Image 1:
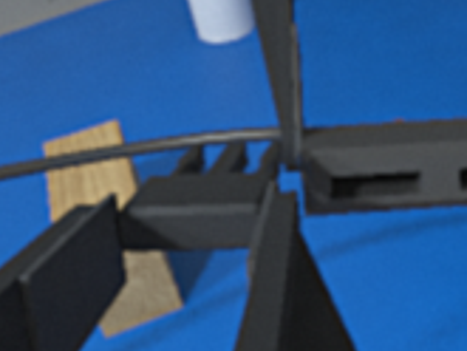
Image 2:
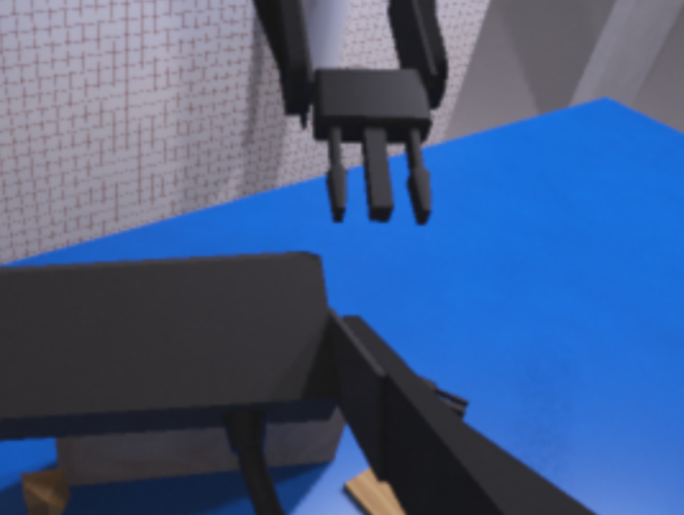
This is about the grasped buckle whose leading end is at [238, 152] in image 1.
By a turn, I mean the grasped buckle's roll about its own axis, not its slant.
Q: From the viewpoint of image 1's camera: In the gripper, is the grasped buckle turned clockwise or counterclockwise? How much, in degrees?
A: 0°
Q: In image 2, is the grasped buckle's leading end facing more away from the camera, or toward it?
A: Toward
